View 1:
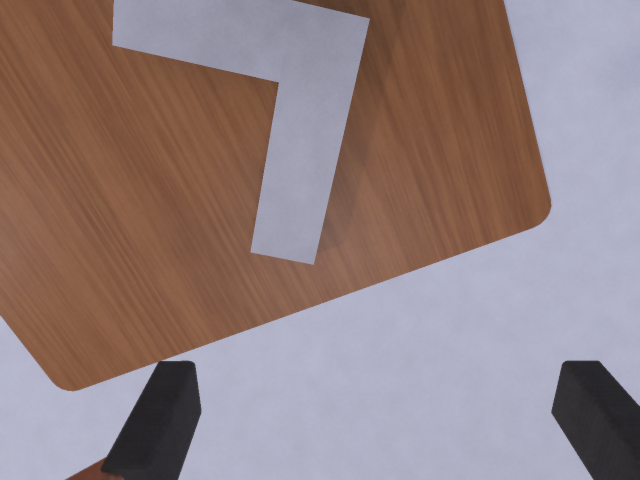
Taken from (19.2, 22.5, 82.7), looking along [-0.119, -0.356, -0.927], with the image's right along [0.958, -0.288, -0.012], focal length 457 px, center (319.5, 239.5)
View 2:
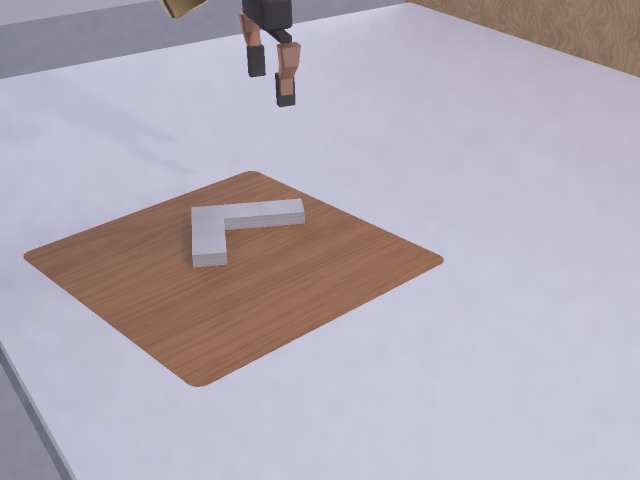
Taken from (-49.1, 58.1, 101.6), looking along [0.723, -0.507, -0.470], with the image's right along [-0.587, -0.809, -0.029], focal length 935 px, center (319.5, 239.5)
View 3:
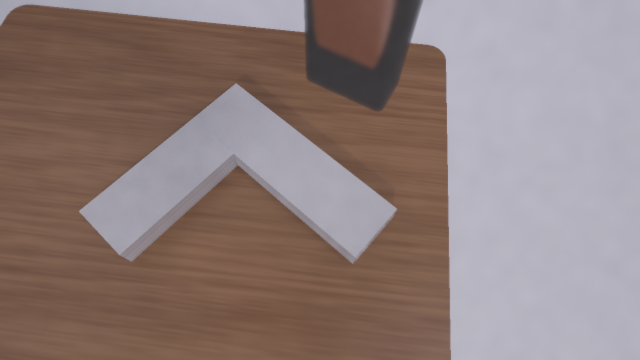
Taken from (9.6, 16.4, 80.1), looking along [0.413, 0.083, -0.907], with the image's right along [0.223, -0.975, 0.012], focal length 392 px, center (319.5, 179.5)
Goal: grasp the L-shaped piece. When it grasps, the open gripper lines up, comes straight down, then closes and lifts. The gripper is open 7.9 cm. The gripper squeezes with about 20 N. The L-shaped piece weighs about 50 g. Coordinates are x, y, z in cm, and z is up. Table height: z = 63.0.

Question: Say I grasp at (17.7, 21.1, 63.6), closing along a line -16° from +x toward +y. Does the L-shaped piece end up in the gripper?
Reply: Yes
